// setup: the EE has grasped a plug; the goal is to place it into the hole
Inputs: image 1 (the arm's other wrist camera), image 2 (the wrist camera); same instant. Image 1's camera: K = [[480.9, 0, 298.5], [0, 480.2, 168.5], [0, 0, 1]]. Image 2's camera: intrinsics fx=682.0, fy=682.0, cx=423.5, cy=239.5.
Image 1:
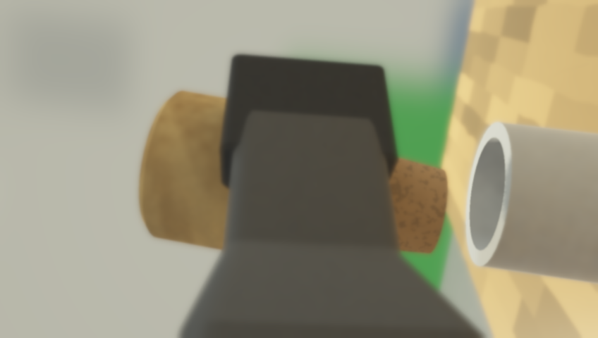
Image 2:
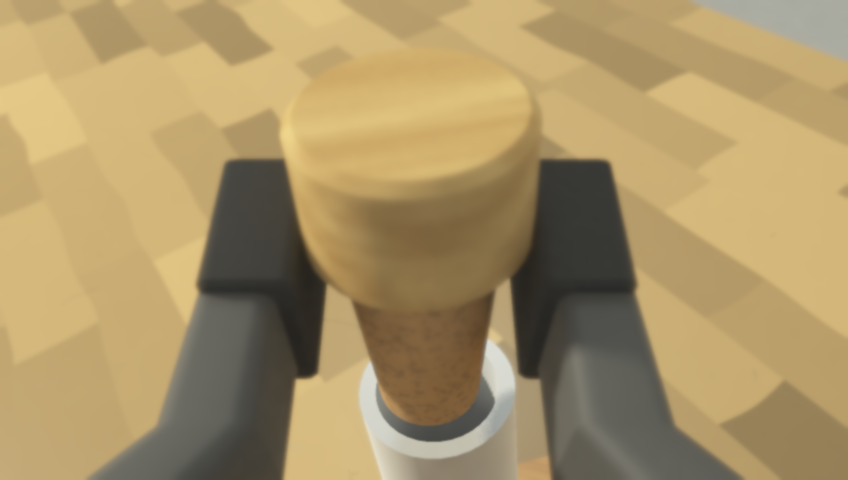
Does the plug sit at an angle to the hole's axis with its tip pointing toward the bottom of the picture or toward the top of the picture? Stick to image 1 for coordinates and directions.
Down
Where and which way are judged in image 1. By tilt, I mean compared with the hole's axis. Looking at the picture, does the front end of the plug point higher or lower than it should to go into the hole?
lower
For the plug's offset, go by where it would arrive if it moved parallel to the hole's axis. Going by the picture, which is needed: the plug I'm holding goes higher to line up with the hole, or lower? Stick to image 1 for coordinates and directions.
higher
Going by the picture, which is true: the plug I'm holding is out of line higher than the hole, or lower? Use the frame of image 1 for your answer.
lower
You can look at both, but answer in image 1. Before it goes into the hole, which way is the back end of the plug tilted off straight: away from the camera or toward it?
The back end is tilted 3° toward the camera.
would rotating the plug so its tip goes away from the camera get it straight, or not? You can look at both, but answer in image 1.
no
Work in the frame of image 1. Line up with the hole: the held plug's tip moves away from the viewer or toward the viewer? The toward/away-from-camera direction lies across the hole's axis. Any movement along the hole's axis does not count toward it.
Away
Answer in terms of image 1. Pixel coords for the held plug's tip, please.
(435, 211)
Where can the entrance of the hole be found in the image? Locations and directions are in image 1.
(485, 193)
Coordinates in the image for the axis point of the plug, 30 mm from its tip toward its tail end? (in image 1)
(231, 174)
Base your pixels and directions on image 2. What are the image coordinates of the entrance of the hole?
(436, 386)
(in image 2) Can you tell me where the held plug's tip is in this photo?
(429, 381)
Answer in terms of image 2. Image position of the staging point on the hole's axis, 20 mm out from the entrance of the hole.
(420, 288)
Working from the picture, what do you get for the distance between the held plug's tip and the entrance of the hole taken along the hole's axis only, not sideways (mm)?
7.3 mm
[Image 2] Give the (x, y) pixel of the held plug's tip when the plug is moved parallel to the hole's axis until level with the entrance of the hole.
(435, 413)
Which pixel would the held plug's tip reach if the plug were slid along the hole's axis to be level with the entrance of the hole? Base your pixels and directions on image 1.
(486, 218)
